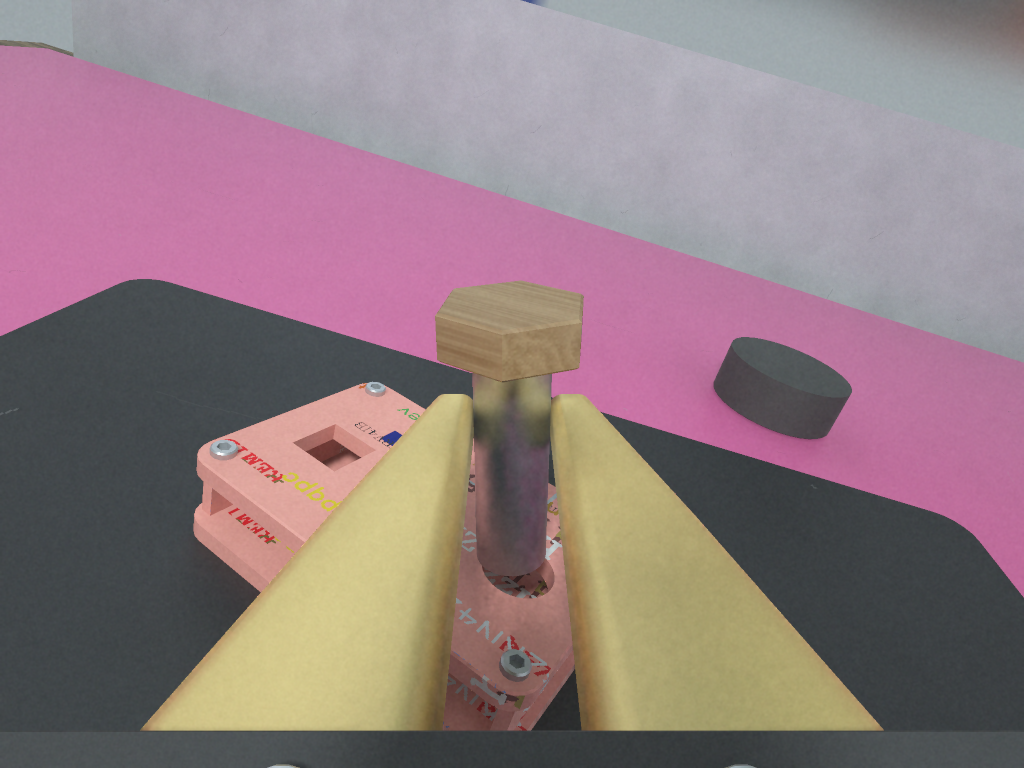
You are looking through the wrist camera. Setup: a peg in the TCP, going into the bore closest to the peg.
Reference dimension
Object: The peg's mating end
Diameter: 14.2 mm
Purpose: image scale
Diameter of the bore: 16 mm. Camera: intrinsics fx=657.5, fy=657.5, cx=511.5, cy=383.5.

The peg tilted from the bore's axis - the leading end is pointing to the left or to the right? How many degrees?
right, 14.7 degrees
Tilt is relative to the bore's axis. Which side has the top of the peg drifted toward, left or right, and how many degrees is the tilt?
Left, 14.7°
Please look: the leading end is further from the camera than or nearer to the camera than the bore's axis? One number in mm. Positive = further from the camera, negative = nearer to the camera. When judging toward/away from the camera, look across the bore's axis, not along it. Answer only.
-2
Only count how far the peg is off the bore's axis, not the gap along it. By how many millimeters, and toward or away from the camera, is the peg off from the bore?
2 mm toward the camera.
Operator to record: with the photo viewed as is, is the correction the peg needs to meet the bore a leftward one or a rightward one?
Rightward
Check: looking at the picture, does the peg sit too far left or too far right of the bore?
Too far left
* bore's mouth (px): (518, 569)
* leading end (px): (511, 552)
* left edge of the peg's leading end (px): (478, 546)
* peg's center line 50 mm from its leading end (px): (512, 322)
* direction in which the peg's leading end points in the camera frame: [-0.01, 0.90, 0.43]
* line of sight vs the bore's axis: 48.6 degrees
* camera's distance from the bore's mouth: 14.4 cm
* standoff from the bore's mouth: 5 mm
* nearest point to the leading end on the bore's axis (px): (524, 550)
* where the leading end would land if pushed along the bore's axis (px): (504, 570)
